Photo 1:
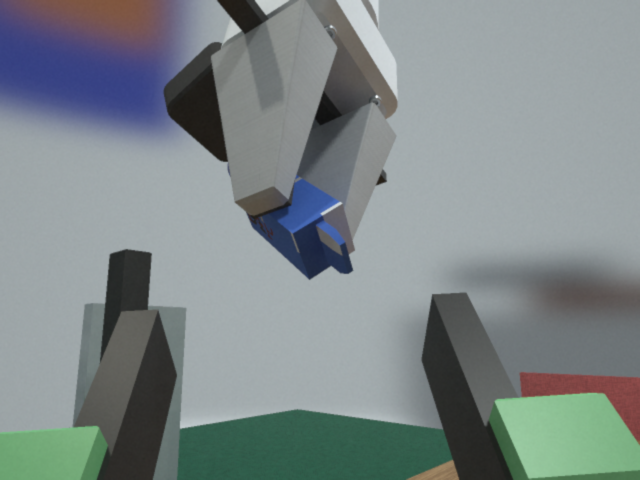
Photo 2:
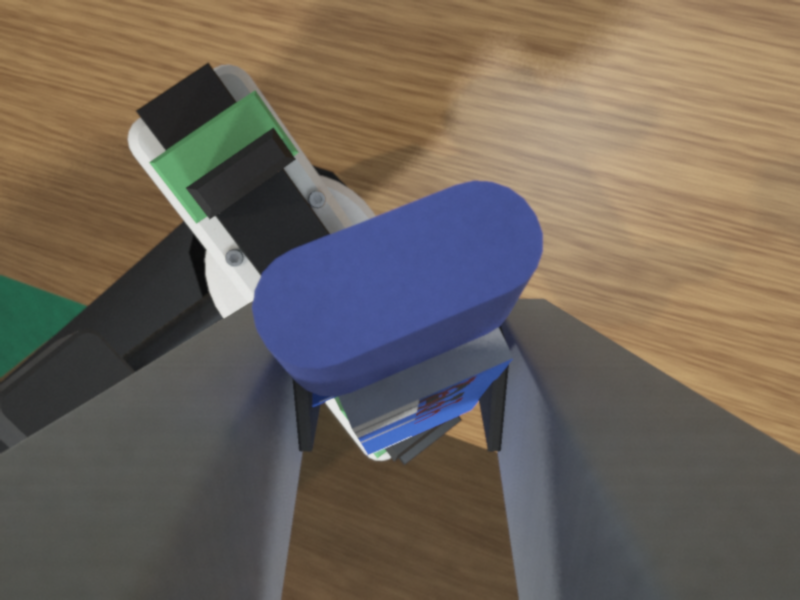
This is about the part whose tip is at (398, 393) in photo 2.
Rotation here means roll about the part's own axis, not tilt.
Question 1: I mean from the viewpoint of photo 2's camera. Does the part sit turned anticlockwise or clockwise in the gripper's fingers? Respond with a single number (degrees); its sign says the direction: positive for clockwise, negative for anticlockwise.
-24
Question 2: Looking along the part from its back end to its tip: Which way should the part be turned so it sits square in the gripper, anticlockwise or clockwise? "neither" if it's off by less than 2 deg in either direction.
clockwise
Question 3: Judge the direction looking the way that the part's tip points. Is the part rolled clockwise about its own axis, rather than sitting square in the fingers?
no
